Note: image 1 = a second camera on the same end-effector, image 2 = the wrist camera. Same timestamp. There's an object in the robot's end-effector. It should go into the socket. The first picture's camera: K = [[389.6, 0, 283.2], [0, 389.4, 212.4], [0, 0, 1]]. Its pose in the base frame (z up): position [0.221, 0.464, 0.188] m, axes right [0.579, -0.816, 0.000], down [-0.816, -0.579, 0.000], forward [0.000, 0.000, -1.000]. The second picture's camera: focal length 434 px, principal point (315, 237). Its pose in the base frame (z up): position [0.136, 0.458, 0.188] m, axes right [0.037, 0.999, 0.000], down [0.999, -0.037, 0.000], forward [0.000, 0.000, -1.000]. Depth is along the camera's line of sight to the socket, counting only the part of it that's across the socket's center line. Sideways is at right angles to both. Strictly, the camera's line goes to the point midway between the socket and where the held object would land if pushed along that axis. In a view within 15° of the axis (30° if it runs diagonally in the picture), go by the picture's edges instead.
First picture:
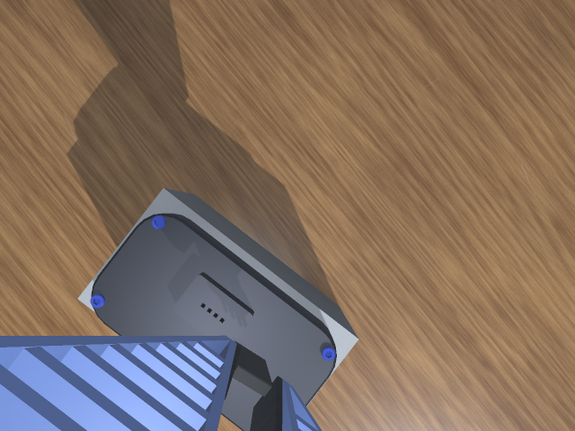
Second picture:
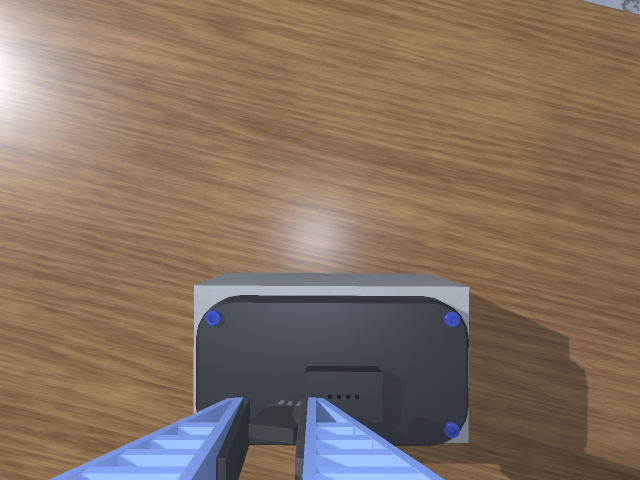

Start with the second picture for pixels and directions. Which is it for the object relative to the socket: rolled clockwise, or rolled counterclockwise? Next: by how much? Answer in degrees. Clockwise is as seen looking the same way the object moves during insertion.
0°
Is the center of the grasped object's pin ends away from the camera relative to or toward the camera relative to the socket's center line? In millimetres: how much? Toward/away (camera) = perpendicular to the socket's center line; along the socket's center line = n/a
0.6 mm toward
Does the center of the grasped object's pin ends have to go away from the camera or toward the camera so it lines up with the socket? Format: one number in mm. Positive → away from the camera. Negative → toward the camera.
0.6
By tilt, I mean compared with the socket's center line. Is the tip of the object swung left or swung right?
It's swung right.
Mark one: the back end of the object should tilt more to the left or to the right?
right
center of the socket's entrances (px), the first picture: (212, 312)
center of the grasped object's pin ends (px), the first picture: (244, 344)
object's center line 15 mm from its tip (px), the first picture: (249, 371)
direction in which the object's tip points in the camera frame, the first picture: [-0.20, -0.15, 0.97]
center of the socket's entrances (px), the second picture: (343, 397)
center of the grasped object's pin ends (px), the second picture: (295, 402)
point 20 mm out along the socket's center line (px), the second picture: (349, 428)
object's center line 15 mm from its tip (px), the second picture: (277, 425)
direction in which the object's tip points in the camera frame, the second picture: [0.25, 0.00, 0.97]
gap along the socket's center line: 4.7 mm
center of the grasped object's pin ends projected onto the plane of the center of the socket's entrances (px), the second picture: (296, 396)
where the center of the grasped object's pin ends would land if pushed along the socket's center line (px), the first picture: (245, 339)
